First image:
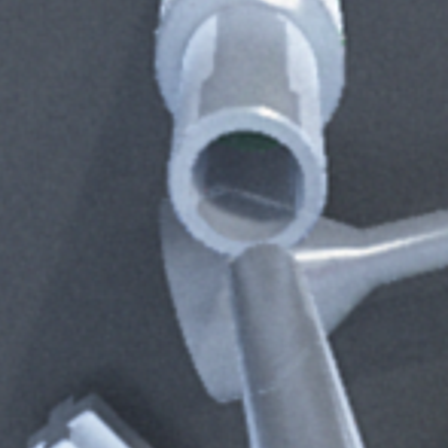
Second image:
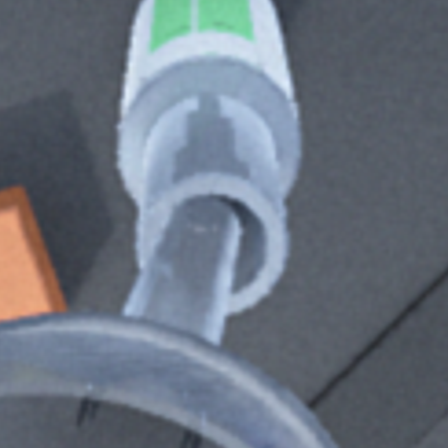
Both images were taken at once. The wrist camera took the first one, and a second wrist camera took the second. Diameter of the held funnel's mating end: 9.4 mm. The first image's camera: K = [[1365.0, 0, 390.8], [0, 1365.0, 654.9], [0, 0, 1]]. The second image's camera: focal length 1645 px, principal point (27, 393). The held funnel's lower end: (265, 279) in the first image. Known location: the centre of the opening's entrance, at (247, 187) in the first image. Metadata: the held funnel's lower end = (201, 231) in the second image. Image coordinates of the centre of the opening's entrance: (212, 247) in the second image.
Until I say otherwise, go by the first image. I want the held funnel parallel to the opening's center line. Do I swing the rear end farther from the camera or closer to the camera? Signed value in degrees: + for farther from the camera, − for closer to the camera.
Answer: 1
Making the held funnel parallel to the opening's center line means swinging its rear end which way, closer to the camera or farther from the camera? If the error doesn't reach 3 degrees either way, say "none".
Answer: none
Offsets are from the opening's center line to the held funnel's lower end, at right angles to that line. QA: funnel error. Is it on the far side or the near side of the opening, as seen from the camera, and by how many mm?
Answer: Far side, 5.0 mm
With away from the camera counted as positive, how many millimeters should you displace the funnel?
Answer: -5.0 mm
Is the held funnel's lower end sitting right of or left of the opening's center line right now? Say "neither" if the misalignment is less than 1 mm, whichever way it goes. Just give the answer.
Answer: right
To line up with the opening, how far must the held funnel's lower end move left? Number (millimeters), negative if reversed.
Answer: 1.9
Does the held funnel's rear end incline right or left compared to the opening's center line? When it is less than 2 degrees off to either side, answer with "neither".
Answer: right
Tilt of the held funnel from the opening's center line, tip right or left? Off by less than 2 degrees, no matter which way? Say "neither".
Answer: left
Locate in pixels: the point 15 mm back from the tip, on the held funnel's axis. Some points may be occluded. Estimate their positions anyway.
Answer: (283, 354)
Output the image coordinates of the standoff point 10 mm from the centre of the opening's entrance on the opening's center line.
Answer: (246, 230)
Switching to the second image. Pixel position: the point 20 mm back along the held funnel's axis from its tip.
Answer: (177, 306)
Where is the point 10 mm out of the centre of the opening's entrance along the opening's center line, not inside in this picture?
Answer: (213, 281)
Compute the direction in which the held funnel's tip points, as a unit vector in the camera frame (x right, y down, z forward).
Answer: [0.20, -0.41, 0.89]
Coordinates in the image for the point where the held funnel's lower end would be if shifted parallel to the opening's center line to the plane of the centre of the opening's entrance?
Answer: (201, 199)
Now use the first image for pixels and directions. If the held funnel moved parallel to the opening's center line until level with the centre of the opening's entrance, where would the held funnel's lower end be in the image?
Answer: (265, 235)
